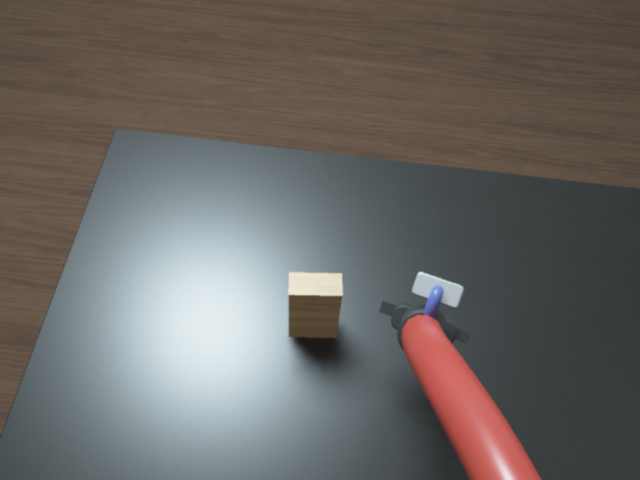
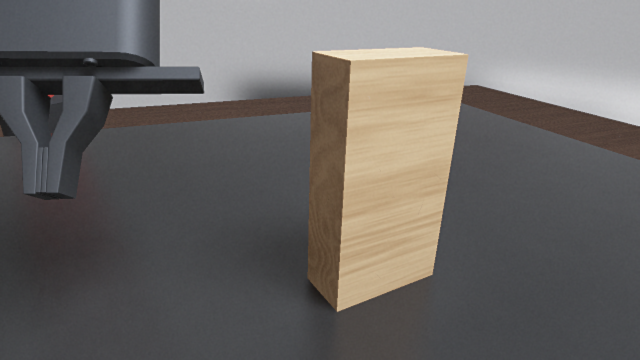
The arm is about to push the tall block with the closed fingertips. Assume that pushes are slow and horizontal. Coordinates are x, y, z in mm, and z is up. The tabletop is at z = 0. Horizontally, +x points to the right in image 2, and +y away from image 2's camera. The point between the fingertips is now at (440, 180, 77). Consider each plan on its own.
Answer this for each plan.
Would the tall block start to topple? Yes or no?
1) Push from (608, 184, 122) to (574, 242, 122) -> Yes
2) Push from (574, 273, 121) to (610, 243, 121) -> Yes
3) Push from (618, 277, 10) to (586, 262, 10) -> No
